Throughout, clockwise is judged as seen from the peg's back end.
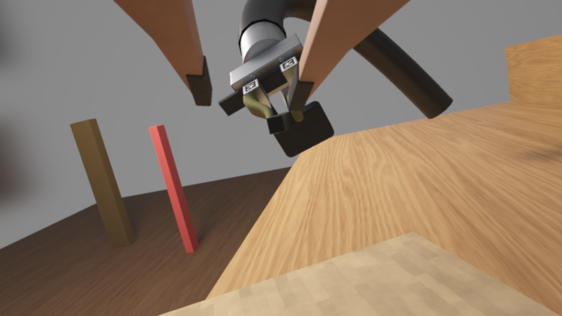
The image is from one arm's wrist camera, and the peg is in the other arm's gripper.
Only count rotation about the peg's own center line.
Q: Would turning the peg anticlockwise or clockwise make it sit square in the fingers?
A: Clockwise
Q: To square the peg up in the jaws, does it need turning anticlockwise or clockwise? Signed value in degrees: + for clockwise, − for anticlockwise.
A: 16
